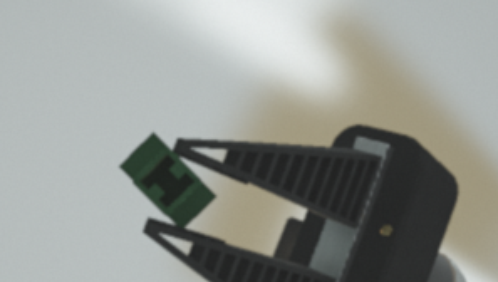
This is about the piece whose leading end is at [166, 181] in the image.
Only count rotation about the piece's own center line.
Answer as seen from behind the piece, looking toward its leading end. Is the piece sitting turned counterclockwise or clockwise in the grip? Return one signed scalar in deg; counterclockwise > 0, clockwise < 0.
25
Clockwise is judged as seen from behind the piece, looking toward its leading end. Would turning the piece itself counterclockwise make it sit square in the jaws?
no
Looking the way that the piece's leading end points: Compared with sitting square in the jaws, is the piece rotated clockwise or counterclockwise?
counterclockwise
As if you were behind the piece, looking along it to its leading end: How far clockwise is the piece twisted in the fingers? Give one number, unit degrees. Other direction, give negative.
-25
